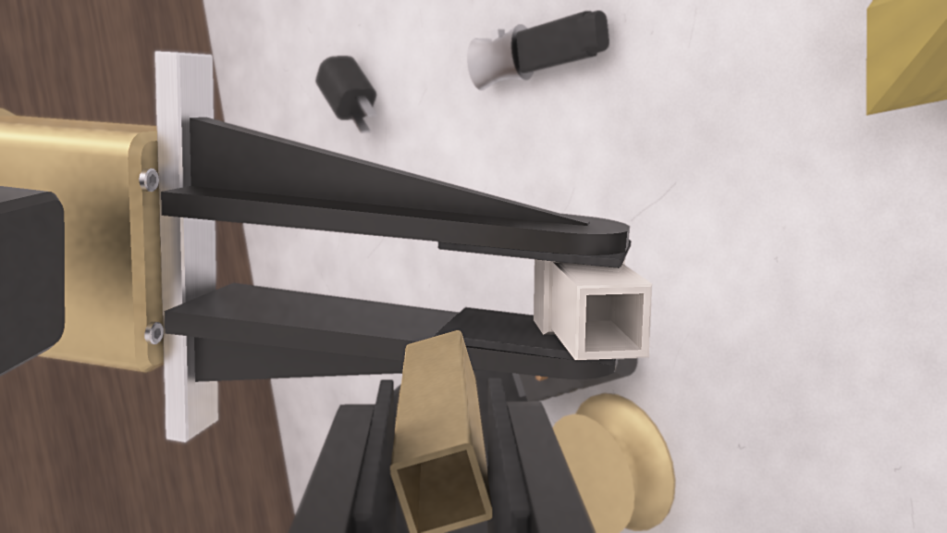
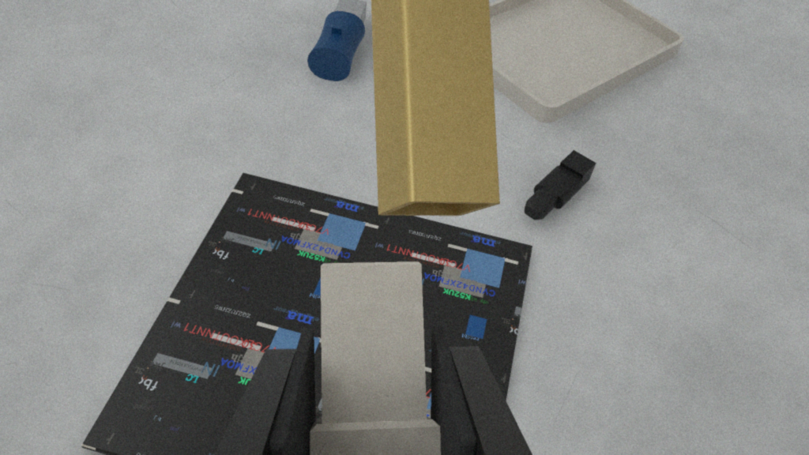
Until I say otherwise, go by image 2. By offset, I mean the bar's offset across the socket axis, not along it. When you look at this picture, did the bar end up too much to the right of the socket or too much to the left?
right
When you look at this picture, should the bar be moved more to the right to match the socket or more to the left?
left
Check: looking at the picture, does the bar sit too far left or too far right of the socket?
Too far right
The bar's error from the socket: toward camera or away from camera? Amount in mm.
Toward camera, 30.6 mm.
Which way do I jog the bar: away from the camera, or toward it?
away
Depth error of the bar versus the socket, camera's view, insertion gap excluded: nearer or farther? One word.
nearer
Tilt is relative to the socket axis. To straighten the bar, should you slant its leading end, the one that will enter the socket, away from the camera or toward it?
toward
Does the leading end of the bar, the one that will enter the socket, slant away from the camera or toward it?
away
